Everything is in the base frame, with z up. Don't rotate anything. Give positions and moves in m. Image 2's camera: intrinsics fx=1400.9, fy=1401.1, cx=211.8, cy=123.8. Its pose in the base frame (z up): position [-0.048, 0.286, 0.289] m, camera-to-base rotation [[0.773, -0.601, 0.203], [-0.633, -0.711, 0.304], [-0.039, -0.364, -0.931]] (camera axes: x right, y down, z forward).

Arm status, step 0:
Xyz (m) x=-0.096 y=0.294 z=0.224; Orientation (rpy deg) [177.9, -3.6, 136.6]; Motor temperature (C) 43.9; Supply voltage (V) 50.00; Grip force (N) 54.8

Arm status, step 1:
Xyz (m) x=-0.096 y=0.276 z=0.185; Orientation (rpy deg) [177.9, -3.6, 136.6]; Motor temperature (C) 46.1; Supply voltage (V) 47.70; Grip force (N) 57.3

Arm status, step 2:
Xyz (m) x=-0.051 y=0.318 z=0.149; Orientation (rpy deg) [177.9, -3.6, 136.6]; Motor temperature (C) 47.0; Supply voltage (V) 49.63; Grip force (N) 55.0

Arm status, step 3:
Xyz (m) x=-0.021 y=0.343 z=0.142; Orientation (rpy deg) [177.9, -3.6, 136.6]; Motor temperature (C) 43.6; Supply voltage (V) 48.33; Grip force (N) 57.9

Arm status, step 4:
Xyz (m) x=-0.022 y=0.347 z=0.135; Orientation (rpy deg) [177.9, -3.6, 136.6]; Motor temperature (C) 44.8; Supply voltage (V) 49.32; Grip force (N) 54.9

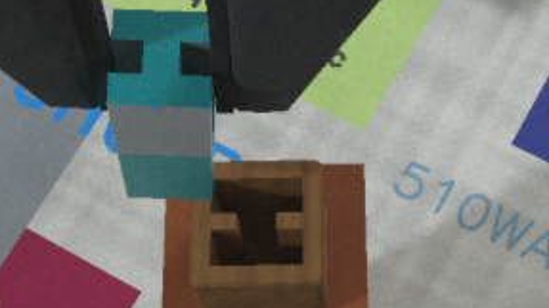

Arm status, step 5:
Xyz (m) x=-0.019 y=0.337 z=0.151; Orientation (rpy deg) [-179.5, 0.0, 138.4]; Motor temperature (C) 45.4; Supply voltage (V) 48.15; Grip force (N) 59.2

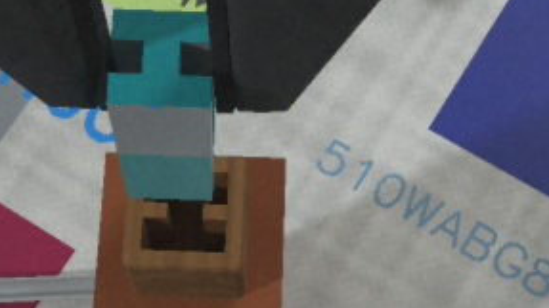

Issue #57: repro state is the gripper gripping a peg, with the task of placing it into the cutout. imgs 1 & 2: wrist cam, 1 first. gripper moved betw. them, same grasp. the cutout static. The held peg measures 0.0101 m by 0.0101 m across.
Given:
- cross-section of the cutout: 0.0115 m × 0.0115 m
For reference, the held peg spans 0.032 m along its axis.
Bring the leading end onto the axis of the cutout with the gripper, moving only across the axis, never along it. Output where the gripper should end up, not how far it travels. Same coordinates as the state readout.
x=-0.018 y=0.338 z=0.151
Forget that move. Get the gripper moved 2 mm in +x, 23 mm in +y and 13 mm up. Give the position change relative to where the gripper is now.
x=0.002 y=0.023 z=0.013
